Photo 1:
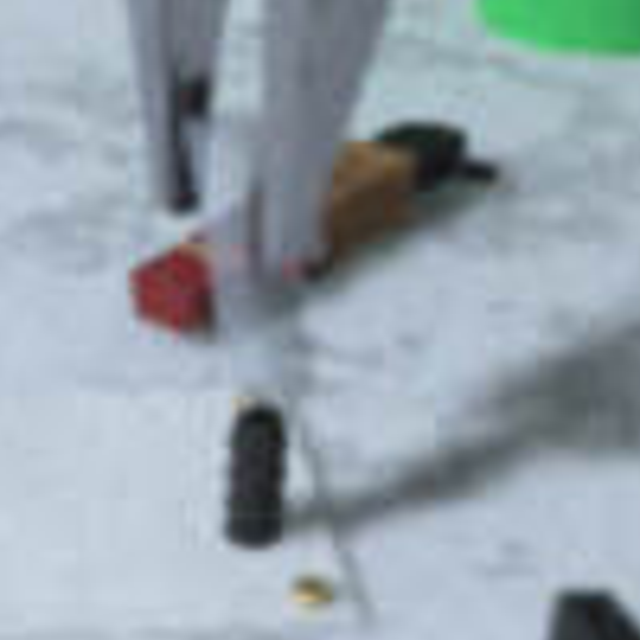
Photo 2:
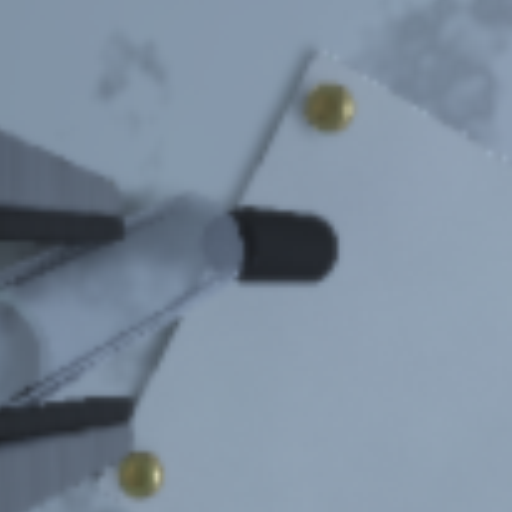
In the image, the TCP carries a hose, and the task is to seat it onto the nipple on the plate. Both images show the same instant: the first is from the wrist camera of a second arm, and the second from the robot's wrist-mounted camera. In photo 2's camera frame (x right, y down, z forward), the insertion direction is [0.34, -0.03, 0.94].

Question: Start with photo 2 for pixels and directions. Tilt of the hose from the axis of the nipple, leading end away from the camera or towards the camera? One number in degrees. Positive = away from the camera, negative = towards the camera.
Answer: 4
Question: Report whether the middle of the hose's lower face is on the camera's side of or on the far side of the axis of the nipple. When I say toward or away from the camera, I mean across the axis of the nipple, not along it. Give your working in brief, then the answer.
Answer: Photo 2: leading end at (196, 244), nipple at (228, 244)
Photo 1: leading end at (274, 390), nipple at (260, 415)
Let g be the gap along the axis, d the offset away from photo 2's camera, and s the offset downward in photo 2
s ≈ 0.3 mm
In photo 2 it looks 3.6 mm out along the axis: 0.49 g + 0.87 d = 3.6
In photo 1 it looks 3.6 mm out along the axis: 0.87 g + 0.31 d + 0.39 s = 3.6
Solving: g = 3.2 mm, d = 2.4 mm
=> Far side
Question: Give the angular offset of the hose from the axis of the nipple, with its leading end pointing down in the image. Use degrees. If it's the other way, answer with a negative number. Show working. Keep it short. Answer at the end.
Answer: Leading end at (196, 244)
30 mm back along its center line: (50, 320)
If it were straight, that would be at (26, 235)
The difference has a component of 83.7 px down in the image
At about 11.09 px/mm, that's 83.7 / 11.09 = 7.5 mm
Its back end leans asin(7.5 / 30) = 14° that way, so its leading end points up in the image
=> -14
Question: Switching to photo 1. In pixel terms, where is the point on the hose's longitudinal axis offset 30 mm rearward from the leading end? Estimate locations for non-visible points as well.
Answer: (239, 183)
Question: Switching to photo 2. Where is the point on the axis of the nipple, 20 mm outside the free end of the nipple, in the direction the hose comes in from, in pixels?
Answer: (129, 238)
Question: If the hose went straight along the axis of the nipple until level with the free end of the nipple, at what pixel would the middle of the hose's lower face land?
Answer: (210, 245)
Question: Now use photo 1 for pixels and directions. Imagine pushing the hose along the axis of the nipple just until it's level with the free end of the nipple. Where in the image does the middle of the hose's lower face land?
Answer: (272, 410)
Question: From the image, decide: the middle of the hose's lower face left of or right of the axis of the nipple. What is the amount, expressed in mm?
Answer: Right, 1.6 mm
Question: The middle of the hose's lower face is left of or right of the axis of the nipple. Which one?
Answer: Right
